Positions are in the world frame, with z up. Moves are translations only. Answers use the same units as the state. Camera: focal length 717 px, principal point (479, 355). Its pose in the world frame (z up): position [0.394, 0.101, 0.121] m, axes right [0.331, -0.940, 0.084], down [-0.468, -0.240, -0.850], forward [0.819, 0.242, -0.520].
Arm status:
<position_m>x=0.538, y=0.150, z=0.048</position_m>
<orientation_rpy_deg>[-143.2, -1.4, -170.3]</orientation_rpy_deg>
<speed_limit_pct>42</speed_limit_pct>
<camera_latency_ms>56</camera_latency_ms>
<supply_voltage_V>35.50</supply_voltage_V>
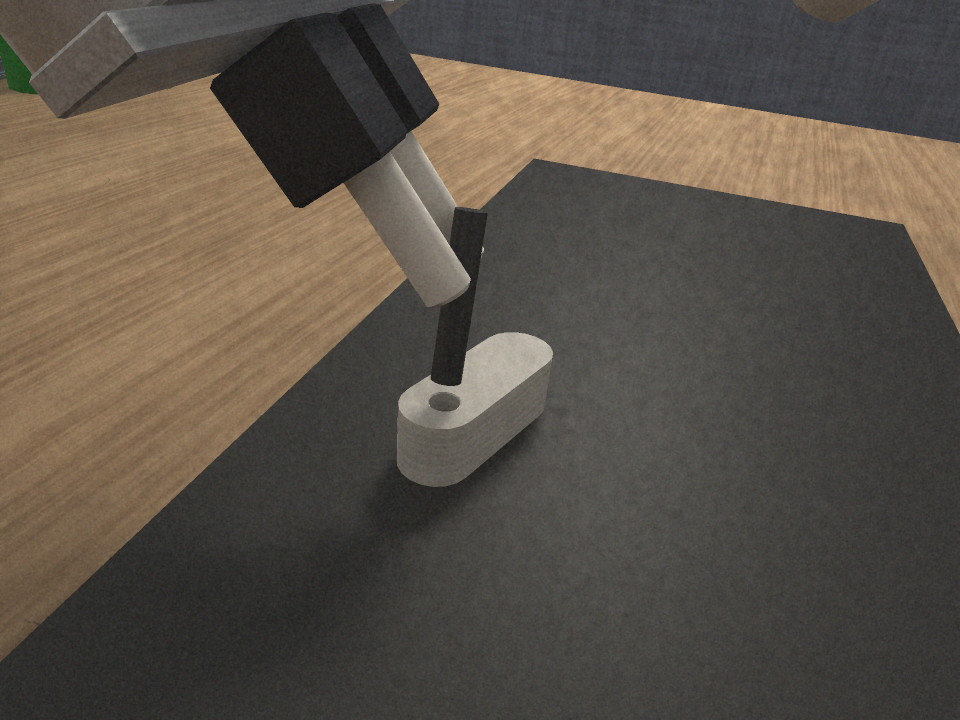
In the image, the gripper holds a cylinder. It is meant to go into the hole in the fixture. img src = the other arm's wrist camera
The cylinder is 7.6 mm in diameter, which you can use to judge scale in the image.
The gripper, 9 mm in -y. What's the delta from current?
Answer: x=0.000, y=-0.009, z=0.000
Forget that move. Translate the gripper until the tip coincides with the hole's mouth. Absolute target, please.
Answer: x=0.538, y=0.150, z=0.042
